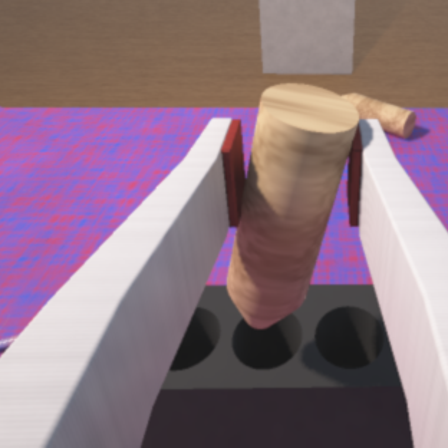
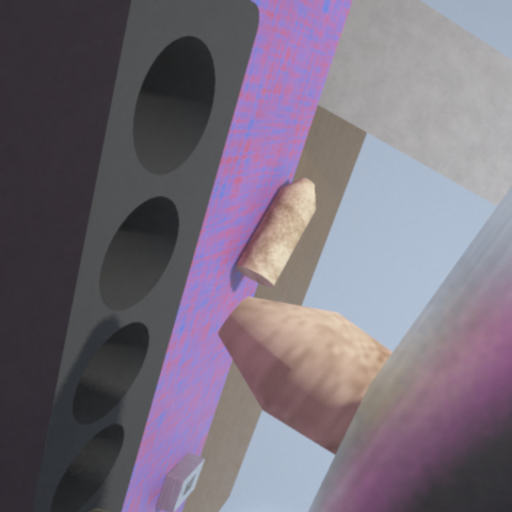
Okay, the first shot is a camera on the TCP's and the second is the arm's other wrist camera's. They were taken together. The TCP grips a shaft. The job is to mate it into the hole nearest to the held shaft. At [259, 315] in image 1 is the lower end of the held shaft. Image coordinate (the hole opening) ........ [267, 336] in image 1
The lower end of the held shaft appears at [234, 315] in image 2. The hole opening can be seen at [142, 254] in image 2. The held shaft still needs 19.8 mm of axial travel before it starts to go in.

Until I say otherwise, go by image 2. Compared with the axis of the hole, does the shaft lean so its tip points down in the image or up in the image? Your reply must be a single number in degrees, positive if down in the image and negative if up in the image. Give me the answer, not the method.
-10.9
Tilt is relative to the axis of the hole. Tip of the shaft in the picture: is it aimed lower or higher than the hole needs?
higher
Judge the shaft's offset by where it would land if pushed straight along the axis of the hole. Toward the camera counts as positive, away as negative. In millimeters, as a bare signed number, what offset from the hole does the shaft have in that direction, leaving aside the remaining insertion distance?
7.3
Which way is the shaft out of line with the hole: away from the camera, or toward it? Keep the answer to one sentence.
It is out of line toward the camera.
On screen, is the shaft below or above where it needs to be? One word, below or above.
below
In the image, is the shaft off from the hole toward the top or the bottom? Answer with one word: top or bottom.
bottom
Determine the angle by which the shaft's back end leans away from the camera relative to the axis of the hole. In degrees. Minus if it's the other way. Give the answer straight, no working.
5.9
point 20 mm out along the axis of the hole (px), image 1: [264, 292]
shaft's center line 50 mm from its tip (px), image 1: [294, 174]
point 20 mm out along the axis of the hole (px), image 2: [252, 304]
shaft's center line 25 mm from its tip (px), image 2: [355, 396]
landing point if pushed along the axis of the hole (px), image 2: [114, 262]
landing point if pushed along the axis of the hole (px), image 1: [263, 359]
